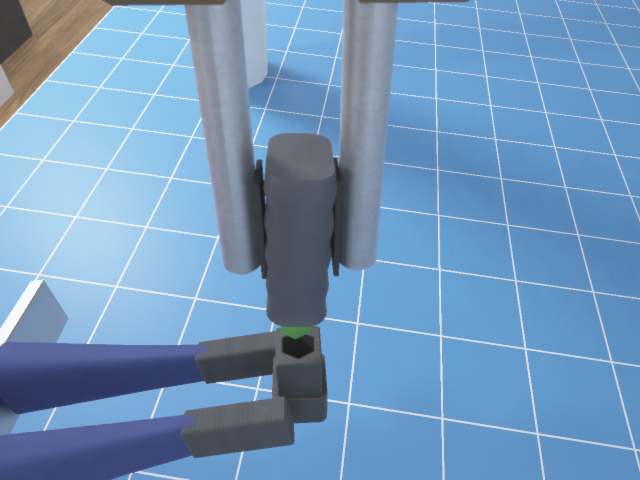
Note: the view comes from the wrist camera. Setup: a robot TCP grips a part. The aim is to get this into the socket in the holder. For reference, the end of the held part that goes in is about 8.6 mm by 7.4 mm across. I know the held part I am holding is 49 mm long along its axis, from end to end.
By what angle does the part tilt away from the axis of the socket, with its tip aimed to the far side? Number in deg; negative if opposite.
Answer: +0.6
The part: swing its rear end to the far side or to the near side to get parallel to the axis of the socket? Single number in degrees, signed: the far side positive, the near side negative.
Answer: +0.6
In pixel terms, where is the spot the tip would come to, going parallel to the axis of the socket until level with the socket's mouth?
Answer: (296, 348)
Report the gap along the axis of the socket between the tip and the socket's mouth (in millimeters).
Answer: 8.4 mm
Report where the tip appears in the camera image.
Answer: (295, 326)
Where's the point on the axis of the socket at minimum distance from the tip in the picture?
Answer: (297, 322)
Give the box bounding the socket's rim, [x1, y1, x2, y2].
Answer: [282, 331, 314, 357]
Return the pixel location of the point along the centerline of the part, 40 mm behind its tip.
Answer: (299, 194)
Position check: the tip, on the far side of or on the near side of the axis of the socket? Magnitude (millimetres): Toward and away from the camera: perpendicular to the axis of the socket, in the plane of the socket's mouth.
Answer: Near side, 1.6 mm
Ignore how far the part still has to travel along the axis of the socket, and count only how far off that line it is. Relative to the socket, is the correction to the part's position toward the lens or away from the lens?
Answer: Away from the lens
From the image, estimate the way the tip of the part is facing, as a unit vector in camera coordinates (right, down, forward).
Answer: [-0.05, 0.80, 0.59]
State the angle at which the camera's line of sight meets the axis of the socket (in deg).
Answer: 42.0°
